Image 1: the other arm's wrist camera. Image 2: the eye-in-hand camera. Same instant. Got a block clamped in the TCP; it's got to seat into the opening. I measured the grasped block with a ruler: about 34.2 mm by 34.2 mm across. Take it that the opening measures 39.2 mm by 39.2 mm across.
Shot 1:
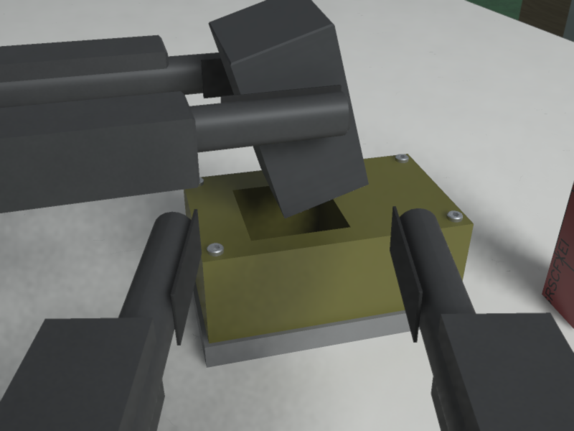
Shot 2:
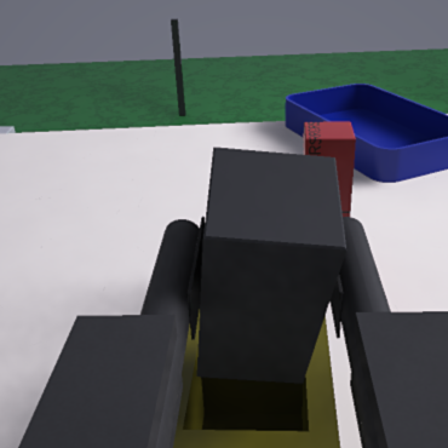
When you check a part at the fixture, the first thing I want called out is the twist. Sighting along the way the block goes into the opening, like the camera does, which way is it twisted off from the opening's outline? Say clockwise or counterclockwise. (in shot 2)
counterclockwise

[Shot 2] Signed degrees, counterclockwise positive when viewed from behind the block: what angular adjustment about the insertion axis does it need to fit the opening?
-2

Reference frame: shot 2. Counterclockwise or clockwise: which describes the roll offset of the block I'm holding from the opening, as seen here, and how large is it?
Counterclockwise, 2°.

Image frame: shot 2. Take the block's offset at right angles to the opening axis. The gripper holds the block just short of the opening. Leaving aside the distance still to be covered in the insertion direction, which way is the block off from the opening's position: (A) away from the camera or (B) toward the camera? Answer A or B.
A

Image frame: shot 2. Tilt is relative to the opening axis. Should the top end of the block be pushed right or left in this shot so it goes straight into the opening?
Left.

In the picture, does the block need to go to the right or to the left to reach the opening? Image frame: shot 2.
It needs to go to the left.

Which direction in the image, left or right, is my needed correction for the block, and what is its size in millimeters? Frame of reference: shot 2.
Left, 1 mm

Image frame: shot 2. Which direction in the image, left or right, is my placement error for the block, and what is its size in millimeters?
Right, 1 mm

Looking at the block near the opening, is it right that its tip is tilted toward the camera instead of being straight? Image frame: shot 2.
No

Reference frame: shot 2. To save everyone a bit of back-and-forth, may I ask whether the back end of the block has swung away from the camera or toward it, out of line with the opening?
Toward
